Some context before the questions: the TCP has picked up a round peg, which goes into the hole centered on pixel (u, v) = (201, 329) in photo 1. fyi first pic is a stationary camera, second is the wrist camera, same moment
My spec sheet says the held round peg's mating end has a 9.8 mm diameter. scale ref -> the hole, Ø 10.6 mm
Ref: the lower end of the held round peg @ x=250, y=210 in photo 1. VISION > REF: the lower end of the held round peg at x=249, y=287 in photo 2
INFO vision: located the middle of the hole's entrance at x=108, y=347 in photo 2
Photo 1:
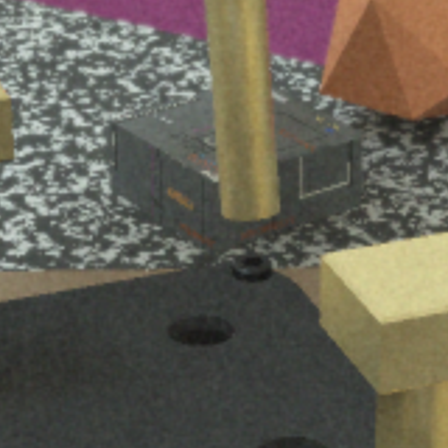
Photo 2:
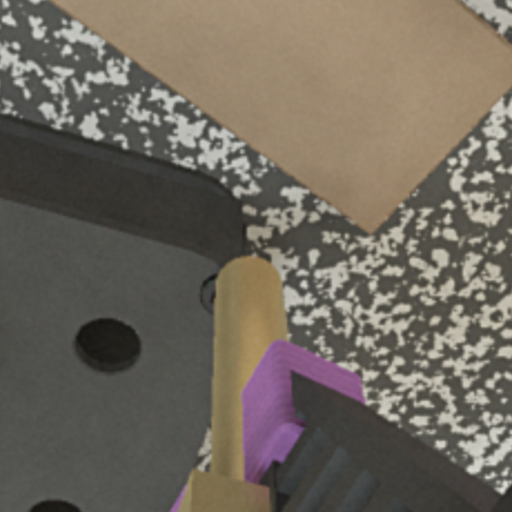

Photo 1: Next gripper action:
Swing the round peg's back end 4 degrees to the right and 7 degrees toward the viewer, pivoting on its tip. Move the round peg 8 mm to the left and 26 mm toward the viewer. Then slide it straight in.
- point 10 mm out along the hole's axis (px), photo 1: x=200, y=273
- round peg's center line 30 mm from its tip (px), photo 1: x=237, y=34
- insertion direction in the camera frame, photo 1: [0.04, 0.84, 0.53]
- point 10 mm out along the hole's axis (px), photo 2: x=100, y=384
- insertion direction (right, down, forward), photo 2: [-0.03, -0.57, 0.82]
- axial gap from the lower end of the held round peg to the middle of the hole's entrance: 8 mm
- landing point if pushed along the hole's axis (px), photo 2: x=249, y=260
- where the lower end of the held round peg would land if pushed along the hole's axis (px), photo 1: x=250, y=253

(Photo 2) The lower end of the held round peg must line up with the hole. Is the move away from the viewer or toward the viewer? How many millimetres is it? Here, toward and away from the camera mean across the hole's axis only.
away, 19 mm

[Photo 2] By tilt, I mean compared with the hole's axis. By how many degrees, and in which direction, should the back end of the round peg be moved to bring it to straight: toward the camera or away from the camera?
8°, away from the camera

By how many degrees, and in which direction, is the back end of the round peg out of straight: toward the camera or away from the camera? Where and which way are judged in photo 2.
8°, toward the camera
